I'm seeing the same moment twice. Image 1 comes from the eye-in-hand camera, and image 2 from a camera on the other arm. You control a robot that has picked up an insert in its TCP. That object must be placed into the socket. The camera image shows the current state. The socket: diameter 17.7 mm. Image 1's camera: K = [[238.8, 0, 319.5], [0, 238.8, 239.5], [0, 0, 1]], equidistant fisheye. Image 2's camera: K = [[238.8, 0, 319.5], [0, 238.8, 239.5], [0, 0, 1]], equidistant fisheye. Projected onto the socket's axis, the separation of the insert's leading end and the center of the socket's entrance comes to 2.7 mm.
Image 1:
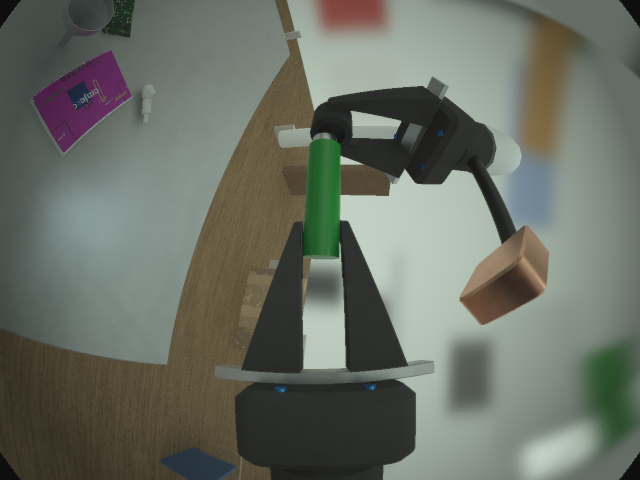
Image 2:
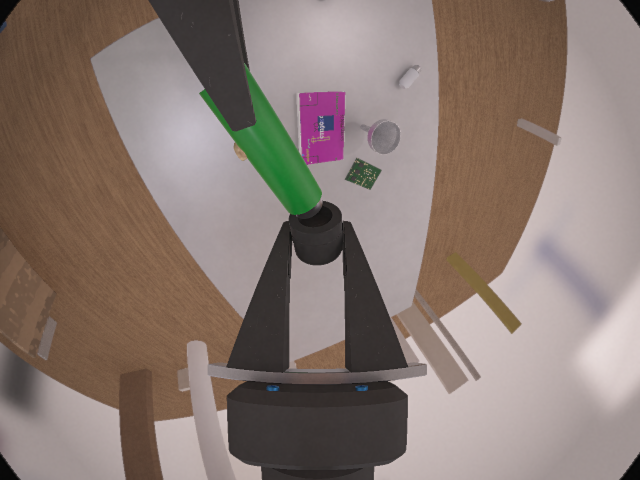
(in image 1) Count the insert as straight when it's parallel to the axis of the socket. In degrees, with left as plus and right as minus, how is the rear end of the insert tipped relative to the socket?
-4°

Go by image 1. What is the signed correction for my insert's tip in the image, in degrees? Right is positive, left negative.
4°
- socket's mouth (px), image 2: [315, 215]
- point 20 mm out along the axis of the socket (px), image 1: [329, 153]
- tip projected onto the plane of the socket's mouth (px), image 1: [325, 136]
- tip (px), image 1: [325, 139]
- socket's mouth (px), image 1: [331, 134]

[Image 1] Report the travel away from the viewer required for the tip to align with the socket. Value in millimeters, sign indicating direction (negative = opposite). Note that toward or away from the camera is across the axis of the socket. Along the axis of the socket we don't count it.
-2.3

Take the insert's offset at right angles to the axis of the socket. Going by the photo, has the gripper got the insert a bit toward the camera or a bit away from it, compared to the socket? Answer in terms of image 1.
A bit away from the camera, 2.3 mm.
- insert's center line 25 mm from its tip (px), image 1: [323, 173]
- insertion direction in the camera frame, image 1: [0.08, -0.85, 0.52]
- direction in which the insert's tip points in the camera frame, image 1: [0.04, -0.98, 0.19]
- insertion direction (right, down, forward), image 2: [0.07, 0.71, 0.70]
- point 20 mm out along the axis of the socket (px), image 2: [311, 181]
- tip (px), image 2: [309, 207]
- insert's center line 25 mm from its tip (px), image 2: [285, 171]

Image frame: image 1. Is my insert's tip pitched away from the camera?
No.

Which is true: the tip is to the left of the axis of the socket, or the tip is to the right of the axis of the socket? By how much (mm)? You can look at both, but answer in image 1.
3.7 mm left

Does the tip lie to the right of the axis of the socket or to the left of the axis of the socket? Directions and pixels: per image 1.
left
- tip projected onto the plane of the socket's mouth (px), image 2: [309, 211]

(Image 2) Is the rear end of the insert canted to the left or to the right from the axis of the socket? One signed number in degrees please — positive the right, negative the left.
-20

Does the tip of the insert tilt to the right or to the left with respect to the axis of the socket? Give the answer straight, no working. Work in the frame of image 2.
right

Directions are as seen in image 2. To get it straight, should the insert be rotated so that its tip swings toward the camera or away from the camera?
Toward the camera

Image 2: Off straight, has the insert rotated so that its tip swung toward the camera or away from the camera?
Away from the camera
